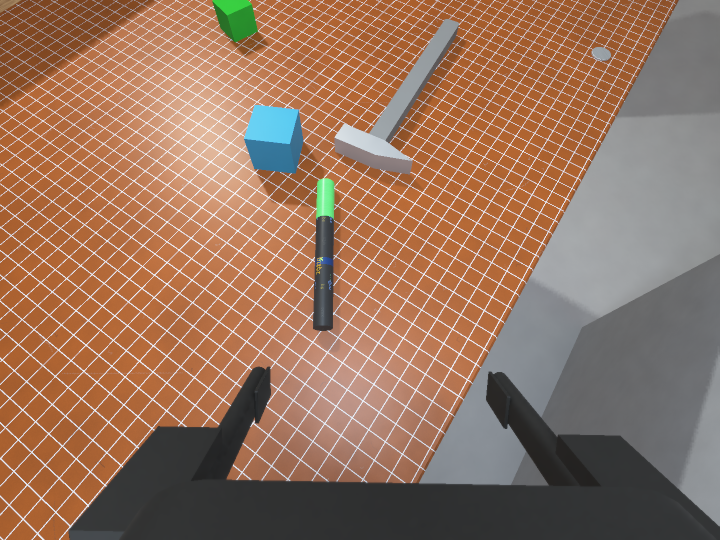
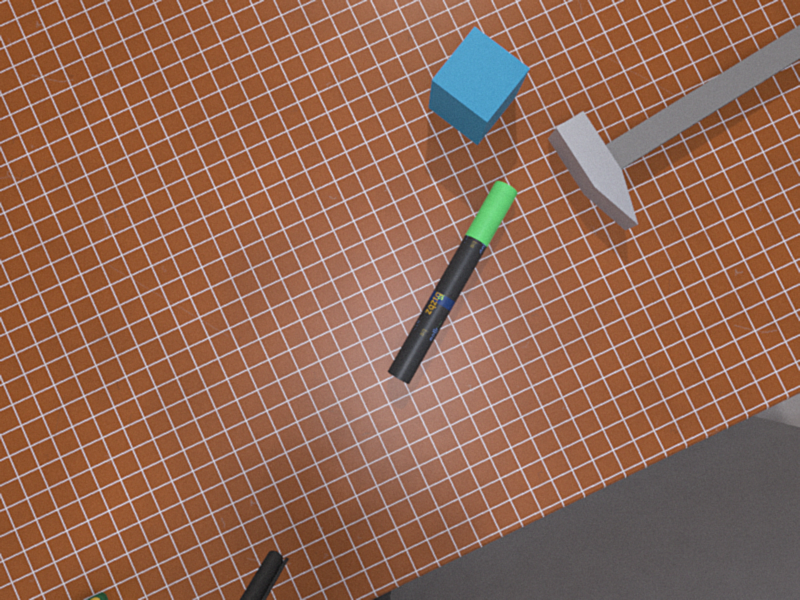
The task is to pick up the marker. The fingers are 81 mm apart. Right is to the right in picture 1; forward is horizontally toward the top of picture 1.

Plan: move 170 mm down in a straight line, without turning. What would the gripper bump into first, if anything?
The table
